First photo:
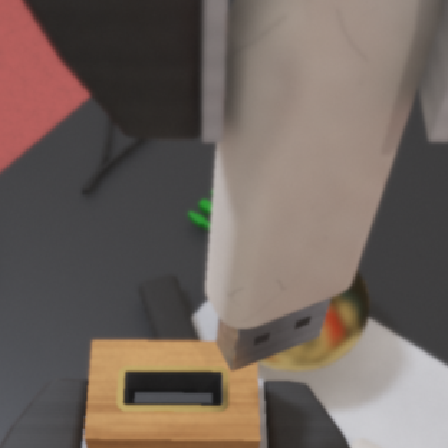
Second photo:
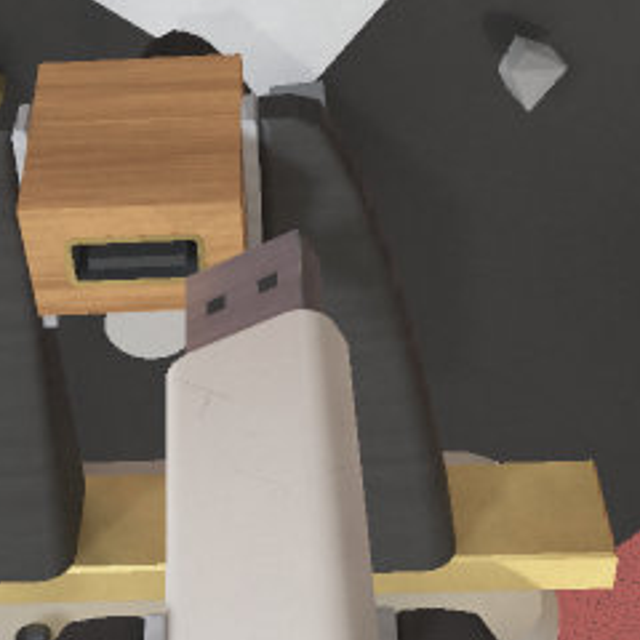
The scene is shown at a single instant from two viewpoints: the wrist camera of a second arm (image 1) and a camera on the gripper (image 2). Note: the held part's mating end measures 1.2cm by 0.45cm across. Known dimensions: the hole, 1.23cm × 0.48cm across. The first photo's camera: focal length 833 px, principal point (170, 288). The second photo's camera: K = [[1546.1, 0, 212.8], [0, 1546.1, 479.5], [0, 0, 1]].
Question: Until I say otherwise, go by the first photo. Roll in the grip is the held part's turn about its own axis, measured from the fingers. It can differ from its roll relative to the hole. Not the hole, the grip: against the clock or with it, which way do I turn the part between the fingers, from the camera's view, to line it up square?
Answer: with
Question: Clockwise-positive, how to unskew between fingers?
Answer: +25.6°
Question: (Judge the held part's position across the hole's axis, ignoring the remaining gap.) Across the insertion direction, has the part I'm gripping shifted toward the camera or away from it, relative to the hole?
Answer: It has shifted away from the camera.
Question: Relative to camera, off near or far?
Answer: Far
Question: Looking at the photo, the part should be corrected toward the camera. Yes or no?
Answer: Yes
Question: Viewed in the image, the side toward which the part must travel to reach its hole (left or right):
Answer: Left
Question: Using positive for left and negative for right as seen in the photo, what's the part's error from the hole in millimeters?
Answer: -11.3 mm
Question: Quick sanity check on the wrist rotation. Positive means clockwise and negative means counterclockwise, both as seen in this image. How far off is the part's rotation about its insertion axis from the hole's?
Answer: -25.6°
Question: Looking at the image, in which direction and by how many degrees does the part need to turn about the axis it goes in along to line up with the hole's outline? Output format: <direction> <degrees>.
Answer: clockwise 25.6
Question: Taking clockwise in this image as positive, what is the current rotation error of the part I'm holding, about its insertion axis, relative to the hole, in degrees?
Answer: -25.6°
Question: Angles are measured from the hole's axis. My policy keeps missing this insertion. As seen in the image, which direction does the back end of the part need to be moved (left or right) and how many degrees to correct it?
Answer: Left, 2.1 degrees
